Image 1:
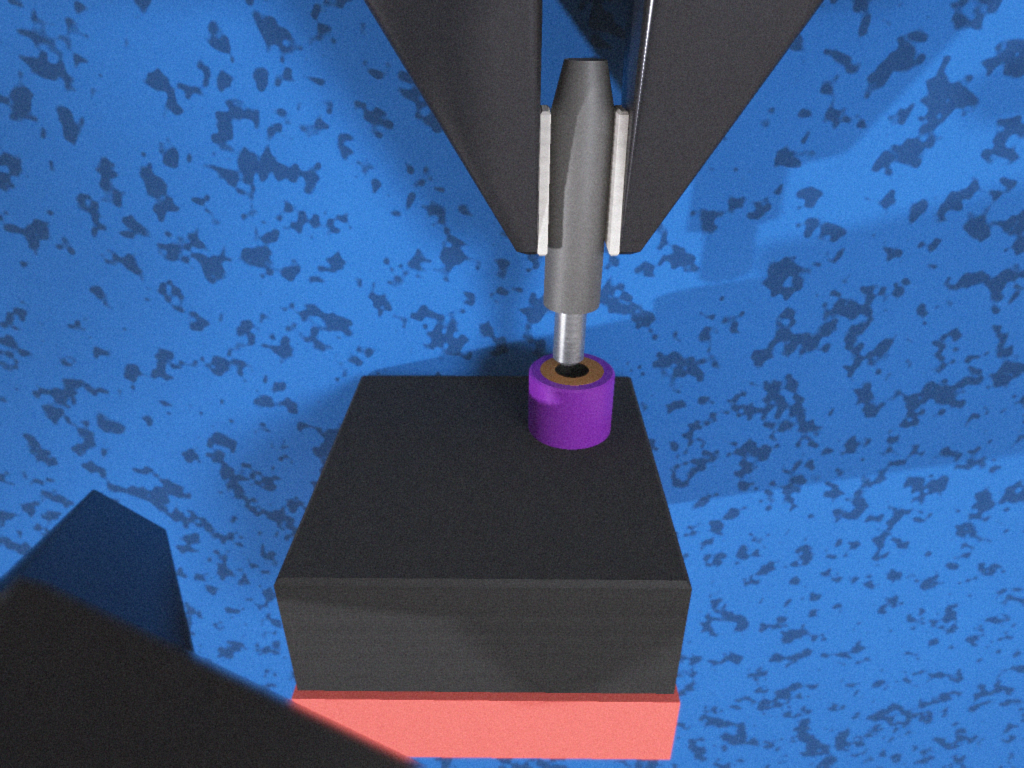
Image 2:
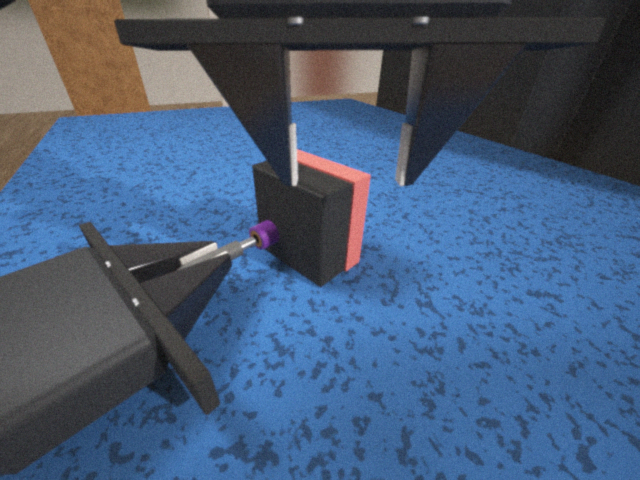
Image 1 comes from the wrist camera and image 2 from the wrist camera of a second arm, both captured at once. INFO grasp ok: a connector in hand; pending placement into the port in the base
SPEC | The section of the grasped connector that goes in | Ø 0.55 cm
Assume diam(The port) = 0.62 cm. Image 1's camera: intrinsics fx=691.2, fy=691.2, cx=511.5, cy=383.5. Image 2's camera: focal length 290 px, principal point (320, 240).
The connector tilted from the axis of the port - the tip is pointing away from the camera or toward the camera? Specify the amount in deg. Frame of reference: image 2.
Toward, 1°

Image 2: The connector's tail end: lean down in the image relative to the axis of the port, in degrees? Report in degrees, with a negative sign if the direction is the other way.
0

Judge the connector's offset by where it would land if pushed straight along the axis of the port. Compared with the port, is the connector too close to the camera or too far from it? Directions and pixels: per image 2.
Too close

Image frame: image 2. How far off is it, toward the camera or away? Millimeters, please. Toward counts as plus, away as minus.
+0.7 mm
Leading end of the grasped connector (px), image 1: (568, 360)
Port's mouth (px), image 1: (571, 369)
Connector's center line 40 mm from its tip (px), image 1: (581, 123)
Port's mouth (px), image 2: (256, 238)
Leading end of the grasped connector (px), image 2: (254, 240)
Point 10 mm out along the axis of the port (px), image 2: (242, 245)
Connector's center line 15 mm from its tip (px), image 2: (233, 250)
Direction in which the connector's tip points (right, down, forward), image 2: [0.69, -0.40, 0.60]
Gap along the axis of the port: 1.9 mm
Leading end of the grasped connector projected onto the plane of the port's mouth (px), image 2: (256, 239)
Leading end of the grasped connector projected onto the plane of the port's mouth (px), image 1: (567, 370)

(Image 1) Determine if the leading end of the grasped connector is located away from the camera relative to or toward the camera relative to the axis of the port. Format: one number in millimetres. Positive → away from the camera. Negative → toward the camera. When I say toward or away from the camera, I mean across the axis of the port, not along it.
-0.2
